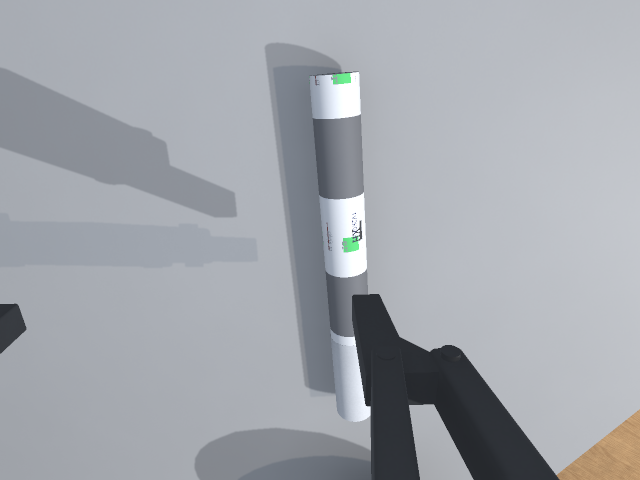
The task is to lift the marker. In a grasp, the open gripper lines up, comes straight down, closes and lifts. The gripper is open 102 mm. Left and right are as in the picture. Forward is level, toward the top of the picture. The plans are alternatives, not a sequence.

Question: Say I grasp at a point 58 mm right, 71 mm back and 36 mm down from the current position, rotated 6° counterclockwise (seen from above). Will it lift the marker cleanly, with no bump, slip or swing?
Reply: Yes

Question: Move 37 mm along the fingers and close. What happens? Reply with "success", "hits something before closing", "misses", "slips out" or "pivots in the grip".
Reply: hits something before closing

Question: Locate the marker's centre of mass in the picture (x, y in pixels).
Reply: (346, 269)

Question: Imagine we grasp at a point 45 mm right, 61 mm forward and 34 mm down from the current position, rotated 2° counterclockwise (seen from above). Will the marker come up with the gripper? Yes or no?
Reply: Yes

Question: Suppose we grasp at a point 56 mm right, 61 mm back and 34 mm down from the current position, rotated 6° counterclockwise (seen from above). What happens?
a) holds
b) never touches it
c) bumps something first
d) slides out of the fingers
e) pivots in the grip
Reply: a

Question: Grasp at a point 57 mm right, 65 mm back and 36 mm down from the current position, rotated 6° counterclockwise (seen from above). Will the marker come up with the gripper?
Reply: Yes

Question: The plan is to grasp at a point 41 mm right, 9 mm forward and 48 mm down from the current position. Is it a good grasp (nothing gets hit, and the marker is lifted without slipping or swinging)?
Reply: No.

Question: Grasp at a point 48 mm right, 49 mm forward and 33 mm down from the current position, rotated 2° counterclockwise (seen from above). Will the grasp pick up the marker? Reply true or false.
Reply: true

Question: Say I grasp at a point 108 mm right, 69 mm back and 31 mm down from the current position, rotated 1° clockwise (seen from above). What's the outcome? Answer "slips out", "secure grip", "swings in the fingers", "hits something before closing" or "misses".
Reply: hits something before closing

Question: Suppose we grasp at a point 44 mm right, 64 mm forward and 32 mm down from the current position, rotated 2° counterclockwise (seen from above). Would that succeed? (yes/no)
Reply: yes
